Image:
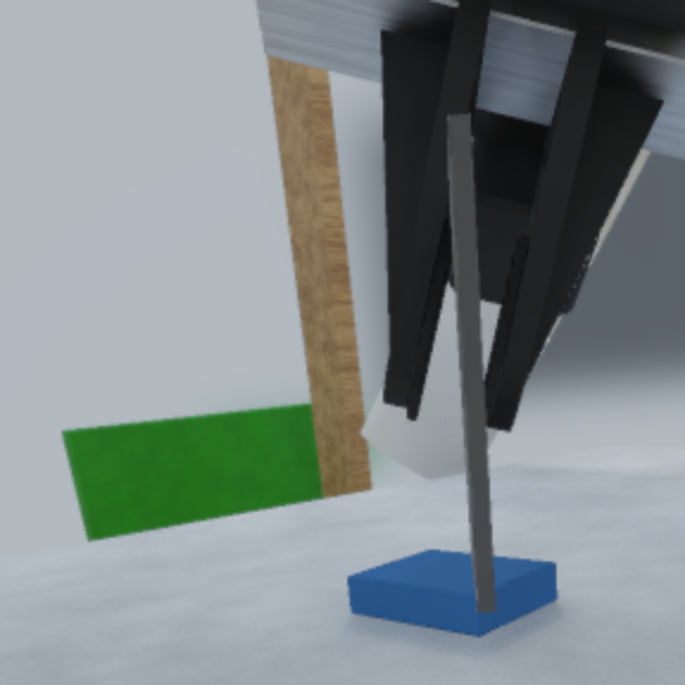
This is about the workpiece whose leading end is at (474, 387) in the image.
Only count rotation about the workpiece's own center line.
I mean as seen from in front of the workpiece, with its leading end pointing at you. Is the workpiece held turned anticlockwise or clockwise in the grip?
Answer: anticlockwise

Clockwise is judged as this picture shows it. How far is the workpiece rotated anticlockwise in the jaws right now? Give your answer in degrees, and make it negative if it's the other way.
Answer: 17

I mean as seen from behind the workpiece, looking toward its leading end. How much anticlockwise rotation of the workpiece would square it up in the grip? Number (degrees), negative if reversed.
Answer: 17
